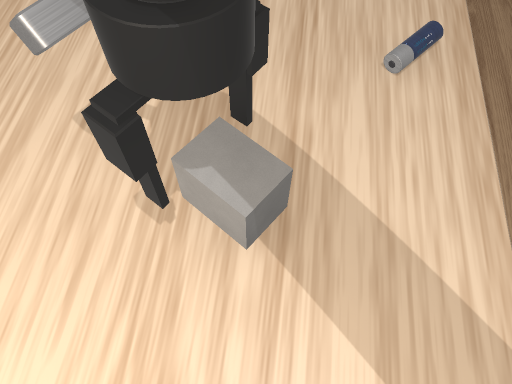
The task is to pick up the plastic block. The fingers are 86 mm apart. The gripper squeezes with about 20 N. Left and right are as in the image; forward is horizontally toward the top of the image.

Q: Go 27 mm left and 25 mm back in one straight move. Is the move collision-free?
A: No.
